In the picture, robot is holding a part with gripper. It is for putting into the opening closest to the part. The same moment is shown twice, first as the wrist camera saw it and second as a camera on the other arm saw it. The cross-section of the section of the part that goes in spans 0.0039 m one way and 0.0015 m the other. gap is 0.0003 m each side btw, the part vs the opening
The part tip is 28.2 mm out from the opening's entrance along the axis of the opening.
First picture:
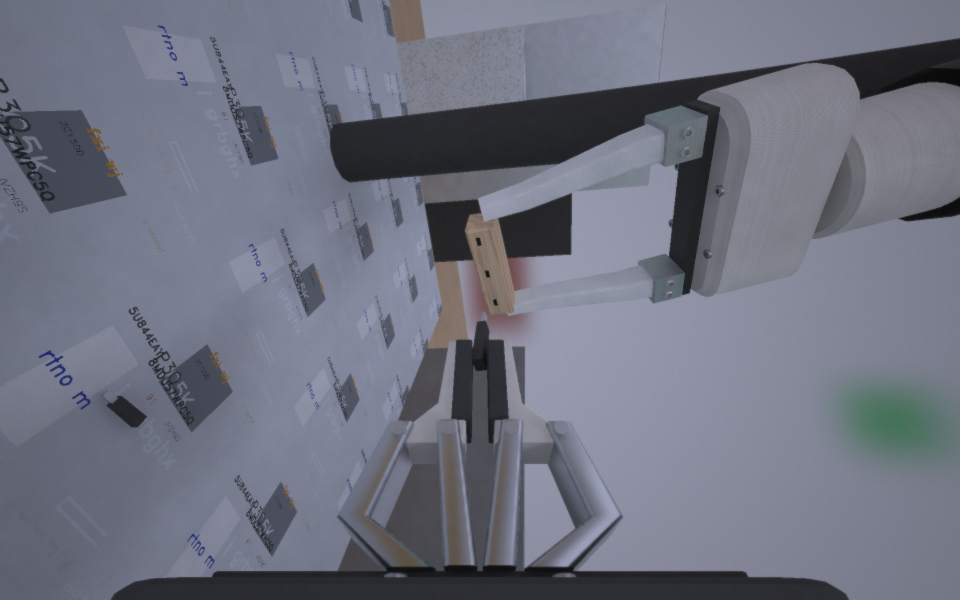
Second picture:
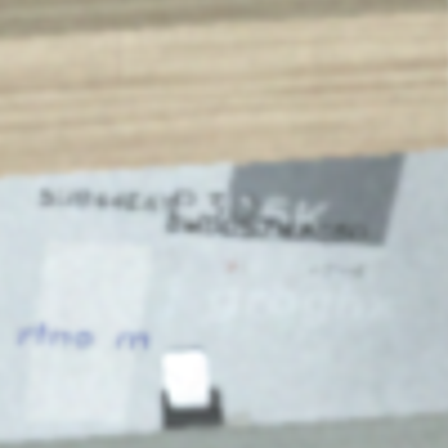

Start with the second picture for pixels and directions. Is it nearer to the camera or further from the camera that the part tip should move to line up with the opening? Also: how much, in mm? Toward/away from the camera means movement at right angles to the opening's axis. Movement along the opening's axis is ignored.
Further, 1.7 mm
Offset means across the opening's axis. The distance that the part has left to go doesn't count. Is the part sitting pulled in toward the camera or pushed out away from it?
Pulled in toward the camera, 1.7 mm.
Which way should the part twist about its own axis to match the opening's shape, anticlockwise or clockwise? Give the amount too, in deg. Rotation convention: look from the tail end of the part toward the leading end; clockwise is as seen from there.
Unclear from this view: probably between 24.0° clockwise and 6.0° anticlockwise. A closer look or another angle would help.
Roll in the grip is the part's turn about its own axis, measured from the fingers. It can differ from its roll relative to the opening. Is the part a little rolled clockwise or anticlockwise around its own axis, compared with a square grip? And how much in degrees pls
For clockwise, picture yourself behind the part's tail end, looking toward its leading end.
Can't tell exactly from this view: probably between 1.0° clockwise and 29.0° anticlockwise. I'd look again from closer, or from another side.
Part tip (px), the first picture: (484,314)
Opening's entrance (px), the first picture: (487,274)
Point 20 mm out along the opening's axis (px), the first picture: (482,300)
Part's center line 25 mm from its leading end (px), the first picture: (479,359)
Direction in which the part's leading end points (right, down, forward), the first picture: [0.08, -0.67, 0.74]
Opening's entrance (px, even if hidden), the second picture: (153,125)
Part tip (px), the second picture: (184,350)
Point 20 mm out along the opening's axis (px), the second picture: (169,282)
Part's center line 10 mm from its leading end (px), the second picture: (193,421)
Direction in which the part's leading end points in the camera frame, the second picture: [-0.06, -0.87, -0.50]
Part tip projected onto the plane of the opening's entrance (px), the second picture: (162,134)
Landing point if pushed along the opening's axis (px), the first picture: (491,275)
